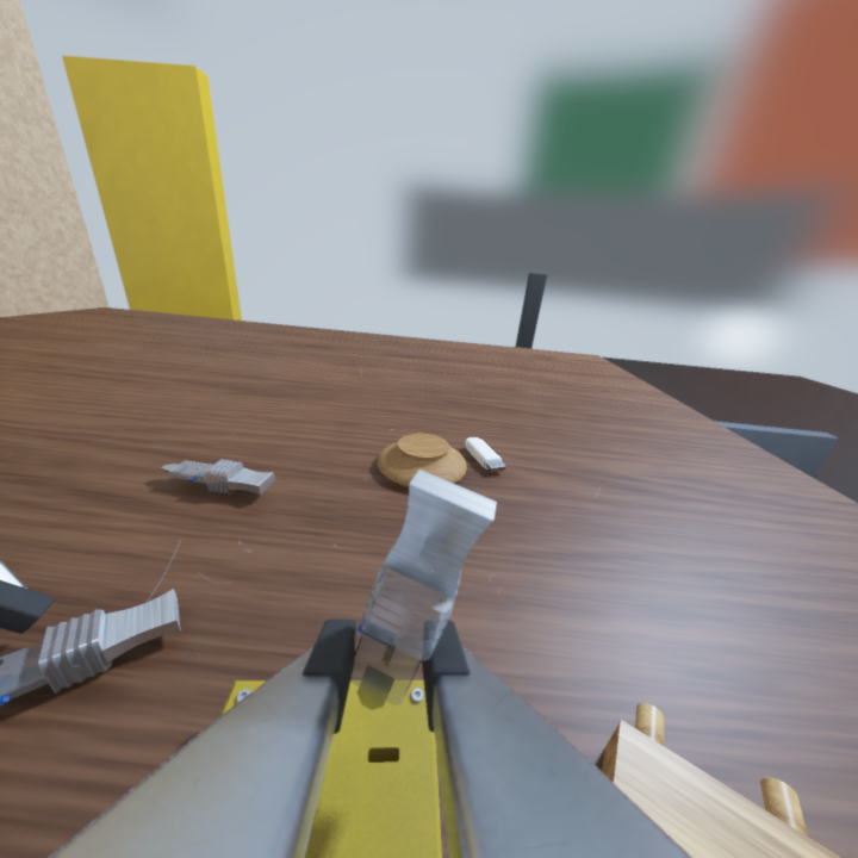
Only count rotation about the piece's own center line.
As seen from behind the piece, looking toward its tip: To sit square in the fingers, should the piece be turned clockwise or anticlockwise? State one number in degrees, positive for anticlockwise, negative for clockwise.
19

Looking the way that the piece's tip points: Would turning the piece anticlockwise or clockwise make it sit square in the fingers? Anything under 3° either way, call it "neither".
Anticlockwise
